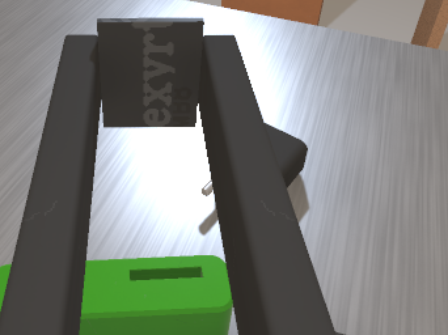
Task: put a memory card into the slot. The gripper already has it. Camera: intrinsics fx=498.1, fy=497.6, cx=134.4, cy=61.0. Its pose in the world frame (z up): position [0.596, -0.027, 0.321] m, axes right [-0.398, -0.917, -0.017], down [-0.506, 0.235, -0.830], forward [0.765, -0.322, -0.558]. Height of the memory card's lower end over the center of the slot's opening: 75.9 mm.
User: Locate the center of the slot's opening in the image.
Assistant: (166, 273)

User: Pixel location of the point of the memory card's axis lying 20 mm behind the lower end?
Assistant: (149, 63)

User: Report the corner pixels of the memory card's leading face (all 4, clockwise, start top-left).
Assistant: (103, 122), (194, 122), (195, 127), (103, 128)

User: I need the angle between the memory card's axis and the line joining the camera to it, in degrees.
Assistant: 47

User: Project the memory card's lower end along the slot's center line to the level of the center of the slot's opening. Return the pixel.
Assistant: (149, 291)

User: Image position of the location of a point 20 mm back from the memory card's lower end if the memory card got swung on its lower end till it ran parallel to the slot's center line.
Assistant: (149, 62)

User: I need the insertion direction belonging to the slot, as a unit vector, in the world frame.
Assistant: [0.00, 0.00, -1.00]

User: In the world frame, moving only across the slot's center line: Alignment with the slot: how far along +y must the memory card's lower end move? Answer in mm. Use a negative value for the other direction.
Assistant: -8

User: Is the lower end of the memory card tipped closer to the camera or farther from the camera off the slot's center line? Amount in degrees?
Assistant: 1 deg farther

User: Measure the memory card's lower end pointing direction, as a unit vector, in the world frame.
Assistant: [0.03, -0.01, -1.00]

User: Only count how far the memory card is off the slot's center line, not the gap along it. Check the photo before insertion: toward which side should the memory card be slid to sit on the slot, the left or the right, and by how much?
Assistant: The right, 6 mm

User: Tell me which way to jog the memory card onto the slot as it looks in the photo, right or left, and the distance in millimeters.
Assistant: Right, 6 millimeters

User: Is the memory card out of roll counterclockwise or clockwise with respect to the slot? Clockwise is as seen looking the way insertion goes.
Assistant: Clockwise

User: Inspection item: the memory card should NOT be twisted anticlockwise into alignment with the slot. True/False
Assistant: False

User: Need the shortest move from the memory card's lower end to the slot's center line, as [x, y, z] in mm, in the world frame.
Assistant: [3.7, -8.2, 0.0]

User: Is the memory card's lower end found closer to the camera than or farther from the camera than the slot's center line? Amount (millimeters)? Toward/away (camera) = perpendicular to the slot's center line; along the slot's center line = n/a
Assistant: 7 mm closer

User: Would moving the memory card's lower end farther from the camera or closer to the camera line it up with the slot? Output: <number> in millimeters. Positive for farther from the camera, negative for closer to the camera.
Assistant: 7
